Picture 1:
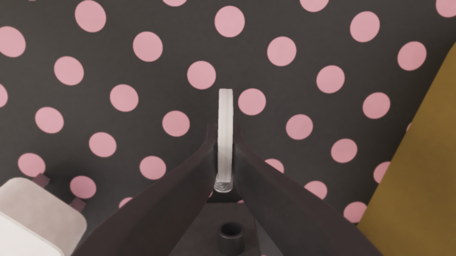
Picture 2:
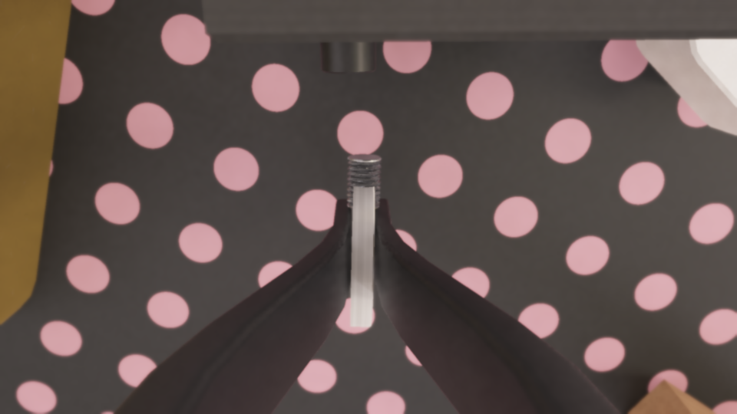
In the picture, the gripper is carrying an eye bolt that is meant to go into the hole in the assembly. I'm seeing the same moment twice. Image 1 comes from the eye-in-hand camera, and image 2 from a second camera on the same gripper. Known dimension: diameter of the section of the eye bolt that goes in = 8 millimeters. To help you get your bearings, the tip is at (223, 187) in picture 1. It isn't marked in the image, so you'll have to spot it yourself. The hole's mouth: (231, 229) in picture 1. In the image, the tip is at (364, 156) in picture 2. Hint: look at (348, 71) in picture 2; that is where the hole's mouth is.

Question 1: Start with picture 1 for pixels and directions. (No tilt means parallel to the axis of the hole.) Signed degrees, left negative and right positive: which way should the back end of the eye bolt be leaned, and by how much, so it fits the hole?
-2°
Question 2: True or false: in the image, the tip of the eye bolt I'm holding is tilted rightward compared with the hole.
False
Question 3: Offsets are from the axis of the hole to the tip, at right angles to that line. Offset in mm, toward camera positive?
-1 mm
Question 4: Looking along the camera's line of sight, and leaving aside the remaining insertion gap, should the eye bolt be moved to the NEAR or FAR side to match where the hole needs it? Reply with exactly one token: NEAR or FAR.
NEAR
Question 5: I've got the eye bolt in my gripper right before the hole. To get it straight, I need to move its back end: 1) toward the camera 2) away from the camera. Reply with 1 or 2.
2
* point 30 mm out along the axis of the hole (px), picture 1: (231, 166)
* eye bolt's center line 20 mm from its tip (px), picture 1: (224, 144)
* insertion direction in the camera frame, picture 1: [0.01, 0.94, 0.34]
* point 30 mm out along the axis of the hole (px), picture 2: (351, 200)
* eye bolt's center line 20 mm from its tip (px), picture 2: (362, 237)
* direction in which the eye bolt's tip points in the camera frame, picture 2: [0.03, -0.96, -0.28]
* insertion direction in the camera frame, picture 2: [-0.01, -0.94, -0.34]
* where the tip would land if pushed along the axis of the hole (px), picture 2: (363, 70)
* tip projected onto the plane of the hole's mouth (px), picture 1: (223, 227)
